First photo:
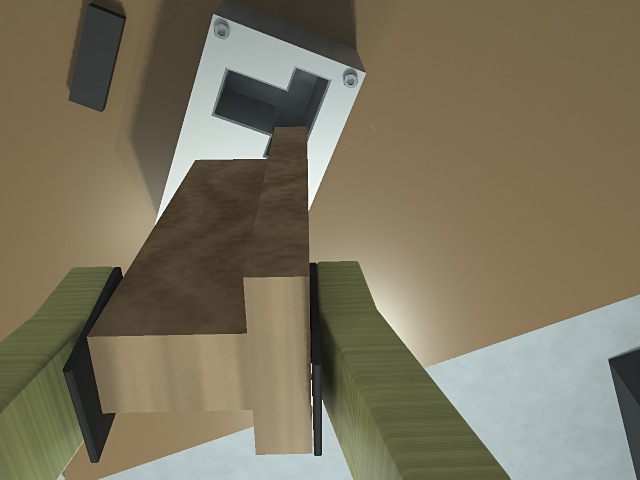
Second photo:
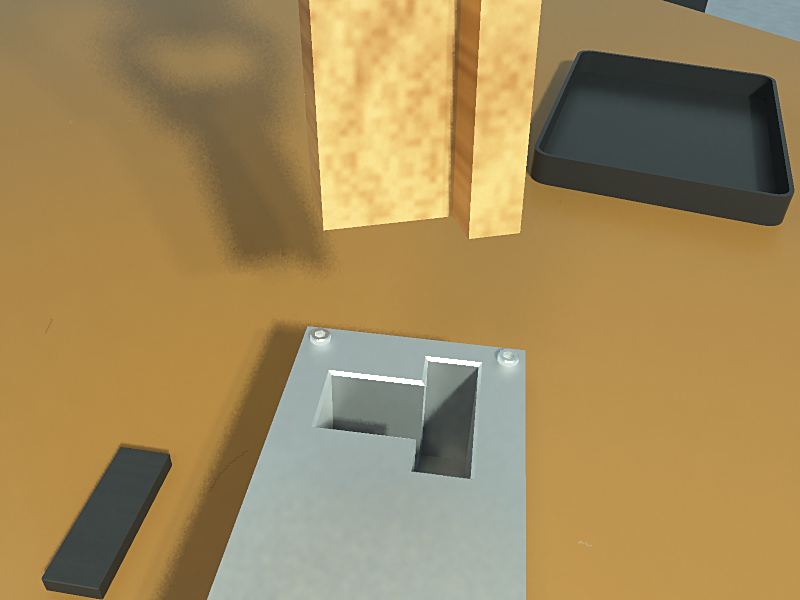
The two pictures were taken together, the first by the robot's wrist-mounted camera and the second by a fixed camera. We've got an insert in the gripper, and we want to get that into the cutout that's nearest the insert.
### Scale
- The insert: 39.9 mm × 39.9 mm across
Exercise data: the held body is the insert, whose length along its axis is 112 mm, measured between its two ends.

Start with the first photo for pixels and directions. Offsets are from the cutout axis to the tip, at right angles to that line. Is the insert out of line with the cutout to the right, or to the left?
left
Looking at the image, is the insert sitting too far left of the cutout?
Yes
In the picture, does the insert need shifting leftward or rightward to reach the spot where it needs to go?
It needs shifting rightward.
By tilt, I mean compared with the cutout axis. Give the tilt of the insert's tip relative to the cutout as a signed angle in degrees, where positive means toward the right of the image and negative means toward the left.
+2°
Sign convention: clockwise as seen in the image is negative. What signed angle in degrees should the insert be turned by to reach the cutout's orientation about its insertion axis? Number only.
-21
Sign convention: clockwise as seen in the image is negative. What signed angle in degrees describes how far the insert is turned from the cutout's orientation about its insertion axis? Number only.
21
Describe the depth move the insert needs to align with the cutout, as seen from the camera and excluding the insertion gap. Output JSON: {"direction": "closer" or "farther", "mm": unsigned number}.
{"direction": "closer", "mm": 5.3}
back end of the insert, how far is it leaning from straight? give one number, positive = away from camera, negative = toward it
-6°
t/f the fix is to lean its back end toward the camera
false
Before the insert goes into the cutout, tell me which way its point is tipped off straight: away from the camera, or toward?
Away
